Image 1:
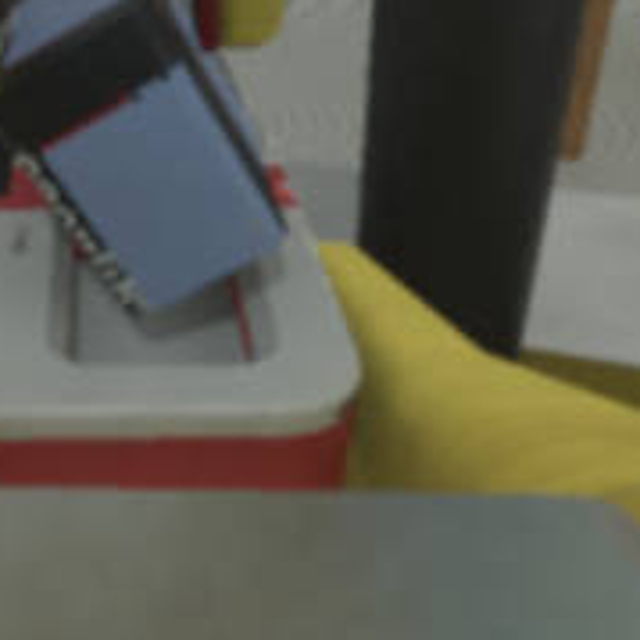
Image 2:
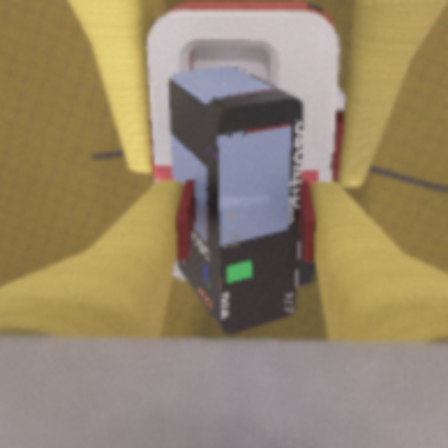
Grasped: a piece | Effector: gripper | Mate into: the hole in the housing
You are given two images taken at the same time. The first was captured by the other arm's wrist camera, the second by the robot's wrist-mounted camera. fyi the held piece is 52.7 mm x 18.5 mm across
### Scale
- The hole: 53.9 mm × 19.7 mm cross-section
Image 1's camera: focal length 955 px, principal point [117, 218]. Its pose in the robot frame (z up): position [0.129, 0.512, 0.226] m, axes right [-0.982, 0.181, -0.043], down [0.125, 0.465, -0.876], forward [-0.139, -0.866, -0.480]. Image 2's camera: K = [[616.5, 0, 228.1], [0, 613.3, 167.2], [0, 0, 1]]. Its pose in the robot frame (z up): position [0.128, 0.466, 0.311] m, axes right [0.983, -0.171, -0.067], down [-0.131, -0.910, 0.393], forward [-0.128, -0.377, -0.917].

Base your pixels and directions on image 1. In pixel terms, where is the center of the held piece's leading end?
[187, 170]
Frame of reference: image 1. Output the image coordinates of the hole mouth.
[150, 222]
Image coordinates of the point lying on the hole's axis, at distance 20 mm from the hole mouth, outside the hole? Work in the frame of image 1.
[153, 67]
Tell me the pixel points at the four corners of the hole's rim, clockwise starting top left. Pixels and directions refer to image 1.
[74, 134], [206, 133], [264, 352], [65, 355]
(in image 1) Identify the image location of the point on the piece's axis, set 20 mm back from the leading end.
[102, 36]
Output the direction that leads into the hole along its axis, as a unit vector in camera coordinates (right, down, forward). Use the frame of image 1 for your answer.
[0.00, 0.88, 0.48]
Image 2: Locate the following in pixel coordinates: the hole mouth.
[229, 154]
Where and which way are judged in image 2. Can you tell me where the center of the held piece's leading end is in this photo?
[208, 173]
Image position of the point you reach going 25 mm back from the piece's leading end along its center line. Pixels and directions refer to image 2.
[255, 218]
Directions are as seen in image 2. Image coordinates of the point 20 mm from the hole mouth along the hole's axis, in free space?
[219, 188]
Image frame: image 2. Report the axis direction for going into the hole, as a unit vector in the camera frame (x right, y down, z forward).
[0.11, -0.39, 0.91]
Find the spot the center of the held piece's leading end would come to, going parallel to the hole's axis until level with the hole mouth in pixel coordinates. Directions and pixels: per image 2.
[211, 165]
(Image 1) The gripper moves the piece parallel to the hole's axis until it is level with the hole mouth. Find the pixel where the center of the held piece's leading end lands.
[185, 210]
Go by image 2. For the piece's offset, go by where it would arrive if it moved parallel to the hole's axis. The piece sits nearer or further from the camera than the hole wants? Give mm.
Further, 4 mm.
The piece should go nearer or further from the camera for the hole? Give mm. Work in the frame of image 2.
Nearer, 4 mm.
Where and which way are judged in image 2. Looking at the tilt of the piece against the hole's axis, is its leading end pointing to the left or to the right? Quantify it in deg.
Left, 30 degrees
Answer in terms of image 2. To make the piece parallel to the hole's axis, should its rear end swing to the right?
No
